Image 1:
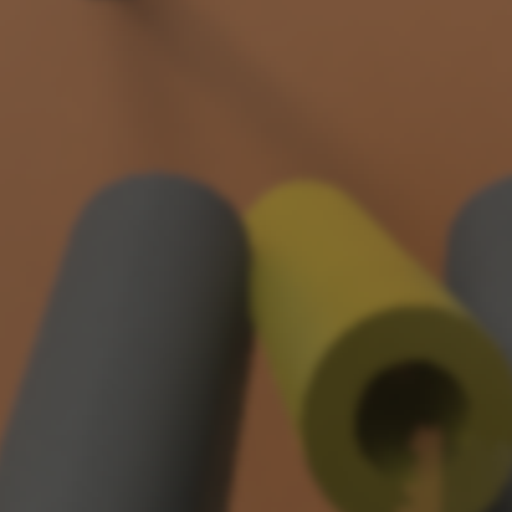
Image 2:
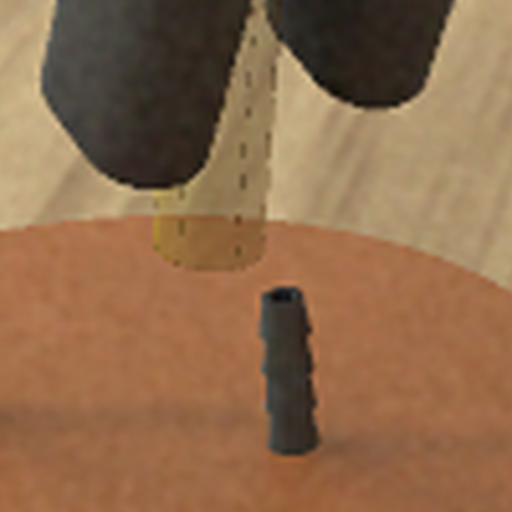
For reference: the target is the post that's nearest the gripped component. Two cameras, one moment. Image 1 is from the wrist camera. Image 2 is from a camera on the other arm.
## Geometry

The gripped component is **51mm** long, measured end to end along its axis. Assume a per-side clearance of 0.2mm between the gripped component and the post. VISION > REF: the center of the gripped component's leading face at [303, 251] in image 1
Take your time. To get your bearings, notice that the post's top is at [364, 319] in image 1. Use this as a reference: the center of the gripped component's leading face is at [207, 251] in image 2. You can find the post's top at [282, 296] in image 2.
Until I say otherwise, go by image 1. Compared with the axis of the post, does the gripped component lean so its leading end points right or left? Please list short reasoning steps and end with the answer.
Leading end at [303, 251]
50 mm back along its center line: [409, 416]
If it were straight, that would be at [203, 407]
The difference has a component of 205.1 px right
At about 25.18 px/mm, that's 205.1 / 25.18 = 8.1 mm
Its rear end leans asin(8.1 / 50) = 9° that way, so its leading end points left
Answer: Left
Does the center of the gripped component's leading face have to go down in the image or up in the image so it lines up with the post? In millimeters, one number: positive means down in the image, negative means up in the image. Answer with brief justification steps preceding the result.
Leading end at [303, 251], post at [364, 319]
Gap along the axis ≈ 3.6 mm
Pushed straight on, it lands at [308, 244]
Its miss has a component of 74.1 px up in the image
Scale that way ≈ 15.65 px/mm
Offset = 74.1 / 15.65 = 4.7 mm
Answer: 4.7
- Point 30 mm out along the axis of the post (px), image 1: [335, 411]
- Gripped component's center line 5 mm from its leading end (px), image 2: [211, 194]
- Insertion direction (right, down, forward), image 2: [0.05, 0.91, 0.40]
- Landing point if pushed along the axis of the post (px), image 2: [211, 291]
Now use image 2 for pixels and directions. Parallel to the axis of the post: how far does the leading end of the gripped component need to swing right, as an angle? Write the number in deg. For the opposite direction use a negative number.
8
